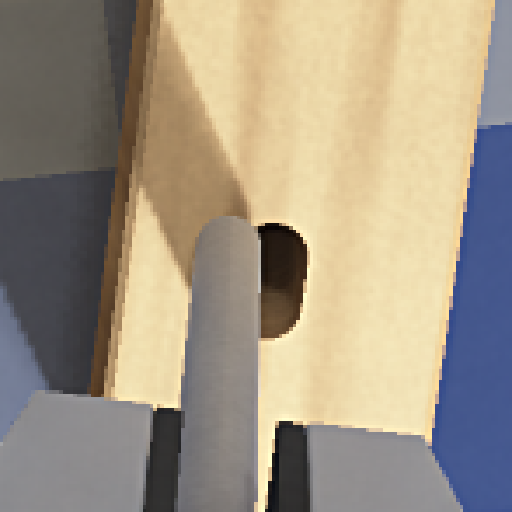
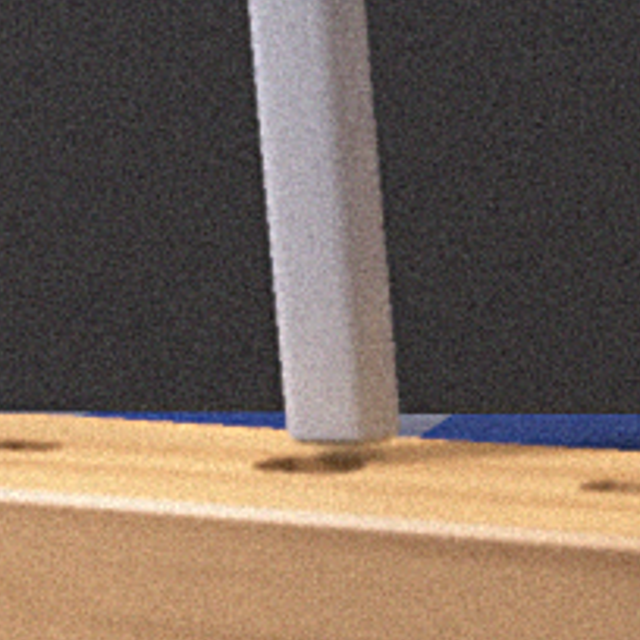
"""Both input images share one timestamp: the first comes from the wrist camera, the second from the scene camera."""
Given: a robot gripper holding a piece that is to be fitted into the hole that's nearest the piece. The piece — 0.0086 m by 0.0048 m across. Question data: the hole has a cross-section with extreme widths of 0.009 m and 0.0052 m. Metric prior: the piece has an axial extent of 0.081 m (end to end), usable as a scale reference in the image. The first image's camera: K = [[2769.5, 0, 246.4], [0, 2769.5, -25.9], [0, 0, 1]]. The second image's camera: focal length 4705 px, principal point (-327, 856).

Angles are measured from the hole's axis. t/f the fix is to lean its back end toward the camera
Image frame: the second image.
true
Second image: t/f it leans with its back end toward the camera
false
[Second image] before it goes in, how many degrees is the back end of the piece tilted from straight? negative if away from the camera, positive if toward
-1.6°
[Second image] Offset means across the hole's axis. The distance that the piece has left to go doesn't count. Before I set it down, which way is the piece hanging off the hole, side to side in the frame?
Right
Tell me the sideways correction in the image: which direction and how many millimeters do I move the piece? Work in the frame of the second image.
Left, 2.6 mm
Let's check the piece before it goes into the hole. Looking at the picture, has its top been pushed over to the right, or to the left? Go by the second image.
Left
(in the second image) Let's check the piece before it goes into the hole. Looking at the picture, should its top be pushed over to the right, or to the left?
Right
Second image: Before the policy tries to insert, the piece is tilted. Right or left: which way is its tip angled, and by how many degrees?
Right, 2.0 degrees
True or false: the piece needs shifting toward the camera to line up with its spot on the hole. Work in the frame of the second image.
True
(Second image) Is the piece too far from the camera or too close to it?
Too far from the camera, by 2.4 mm.
